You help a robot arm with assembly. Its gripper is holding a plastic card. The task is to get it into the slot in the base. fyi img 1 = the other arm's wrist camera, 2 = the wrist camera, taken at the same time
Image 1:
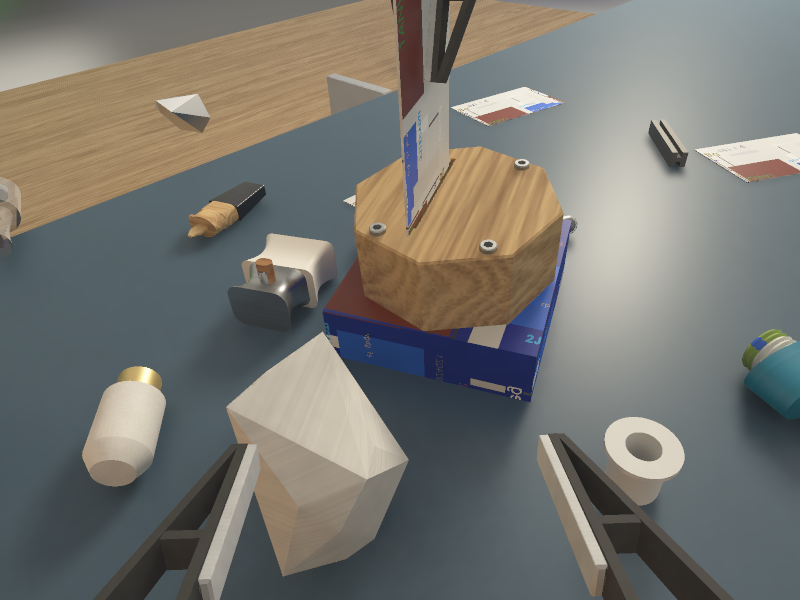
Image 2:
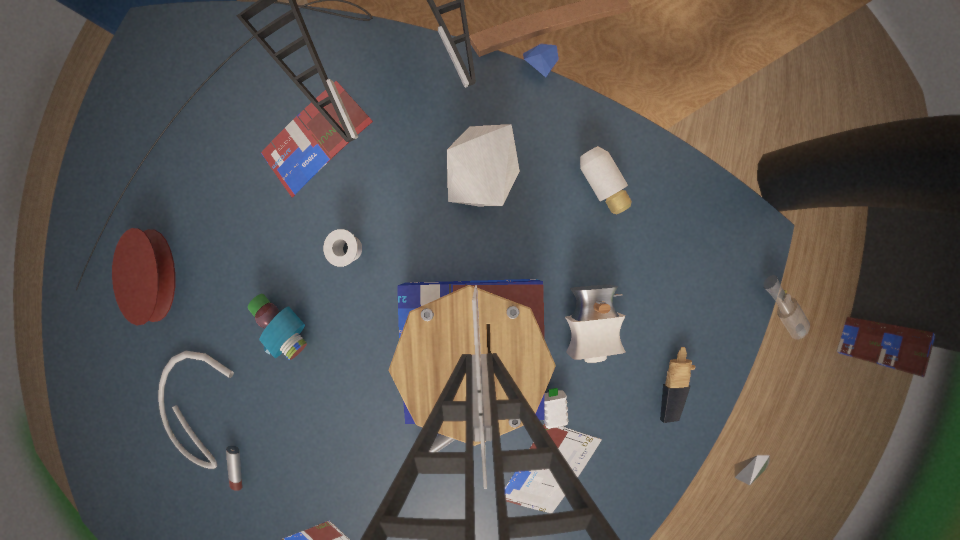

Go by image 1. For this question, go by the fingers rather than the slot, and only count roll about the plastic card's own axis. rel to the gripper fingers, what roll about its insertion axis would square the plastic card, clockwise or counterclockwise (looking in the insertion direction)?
clockwise
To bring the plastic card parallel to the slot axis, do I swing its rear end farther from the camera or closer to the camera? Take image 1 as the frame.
Closer
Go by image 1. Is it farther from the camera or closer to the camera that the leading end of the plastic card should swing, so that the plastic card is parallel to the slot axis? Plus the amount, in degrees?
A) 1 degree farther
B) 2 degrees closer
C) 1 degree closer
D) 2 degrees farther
D
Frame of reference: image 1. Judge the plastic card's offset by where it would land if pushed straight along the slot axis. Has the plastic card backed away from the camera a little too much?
No
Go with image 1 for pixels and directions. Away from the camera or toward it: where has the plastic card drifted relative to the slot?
Toward it
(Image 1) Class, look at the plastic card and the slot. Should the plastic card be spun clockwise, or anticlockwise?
clockwise
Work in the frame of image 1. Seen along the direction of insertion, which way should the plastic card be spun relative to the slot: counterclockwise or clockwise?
It should be spun clockwise.
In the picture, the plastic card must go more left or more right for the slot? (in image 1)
More right
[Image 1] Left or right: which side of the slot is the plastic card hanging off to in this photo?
left
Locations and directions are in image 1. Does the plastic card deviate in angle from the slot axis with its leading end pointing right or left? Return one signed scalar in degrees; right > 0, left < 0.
-1
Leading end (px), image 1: (429, 198)
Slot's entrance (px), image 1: (434, 190)
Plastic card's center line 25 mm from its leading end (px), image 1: (428, 138)
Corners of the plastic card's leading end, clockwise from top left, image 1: (446, 167), (448, 167), (410, 235), (407, 234)
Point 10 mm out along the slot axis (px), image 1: (433, 170)
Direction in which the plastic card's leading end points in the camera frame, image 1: [0.06, 0.75, 0.66]
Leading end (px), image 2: (479, 339)
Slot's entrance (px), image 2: (489, 374)
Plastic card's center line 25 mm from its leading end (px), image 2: (479, 350)
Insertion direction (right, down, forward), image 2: [-0.02, 0.05, 1.00]
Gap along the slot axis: 10.2 mm
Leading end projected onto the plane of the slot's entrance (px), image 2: (478, 336)
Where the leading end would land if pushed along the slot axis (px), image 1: (430, 220)
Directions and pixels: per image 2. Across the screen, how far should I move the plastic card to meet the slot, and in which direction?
5.8 mm to the right
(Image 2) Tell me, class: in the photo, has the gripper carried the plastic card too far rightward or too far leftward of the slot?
It has carried it too far leftward.
